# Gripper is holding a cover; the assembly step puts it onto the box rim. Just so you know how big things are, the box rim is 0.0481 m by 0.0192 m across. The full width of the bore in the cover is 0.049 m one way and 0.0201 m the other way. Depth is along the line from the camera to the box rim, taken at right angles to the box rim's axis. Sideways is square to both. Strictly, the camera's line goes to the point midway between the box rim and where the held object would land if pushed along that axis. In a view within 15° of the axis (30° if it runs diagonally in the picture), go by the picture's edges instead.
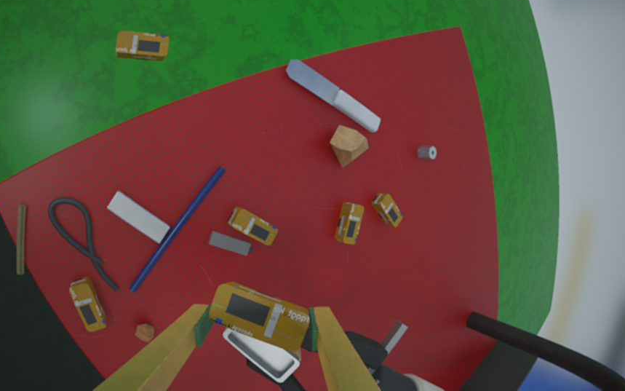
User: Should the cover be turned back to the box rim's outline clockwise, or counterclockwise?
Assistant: clockwise
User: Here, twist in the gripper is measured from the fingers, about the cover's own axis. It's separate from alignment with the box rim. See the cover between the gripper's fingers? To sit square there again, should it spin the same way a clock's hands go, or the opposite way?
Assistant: It should spin the opposite way to a clock's hands, by 19°.
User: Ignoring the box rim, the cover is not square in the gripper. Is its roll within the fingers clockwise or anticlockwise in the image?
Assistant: Clockwise
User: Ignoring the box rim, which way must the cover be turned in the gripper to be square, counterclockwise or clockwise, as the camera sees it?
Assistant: It must be turned counterclockwise in the gripper.
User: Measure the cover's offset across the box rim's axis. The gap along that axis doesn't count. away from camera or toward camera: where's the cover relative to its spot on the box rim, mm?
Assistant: toward camera, 24.7 mm
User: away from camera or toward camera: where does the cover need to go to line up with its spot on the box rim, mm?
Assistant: away from camera, 24.7 mm
